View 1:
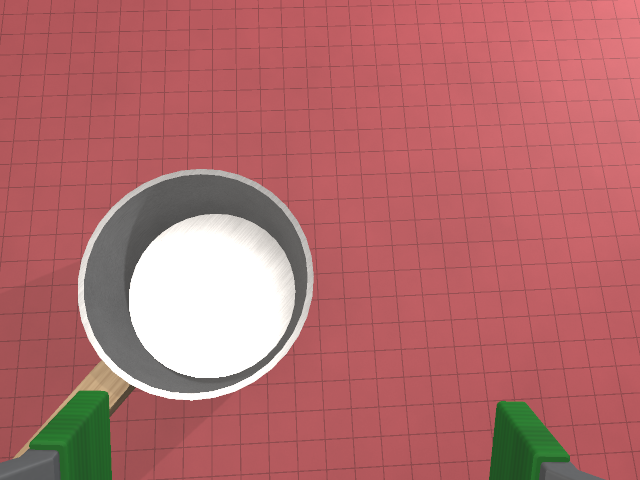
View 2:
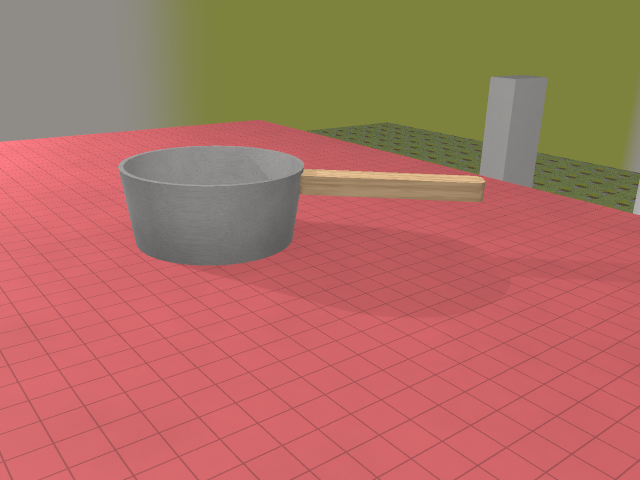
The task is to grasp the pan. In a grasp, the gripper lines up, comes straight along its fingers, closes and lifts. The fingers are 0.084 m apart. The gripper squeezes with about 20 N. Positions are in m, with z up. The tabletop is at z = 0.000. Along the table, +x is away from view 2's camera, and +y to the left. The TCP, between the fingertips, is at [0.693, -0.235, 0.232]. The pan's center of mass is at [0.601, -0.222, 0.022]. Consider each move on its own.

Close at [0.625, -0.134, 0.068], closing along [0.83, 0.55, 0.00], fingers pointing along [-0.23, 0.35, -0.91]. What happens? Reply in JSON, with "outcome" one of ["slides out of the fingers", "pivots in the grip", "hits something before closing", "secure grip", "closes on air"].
{"outcome": "closes on air"}

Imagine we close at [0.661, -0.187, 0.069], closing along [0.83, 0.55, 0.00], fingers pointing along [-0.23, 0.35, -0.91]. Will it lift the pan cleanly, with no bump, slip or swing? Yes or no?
No

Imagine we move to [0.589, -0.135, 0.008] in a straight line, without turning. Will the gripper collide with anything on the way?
Yes

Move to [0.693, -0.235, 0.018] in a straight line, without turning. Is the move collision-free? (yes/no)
no
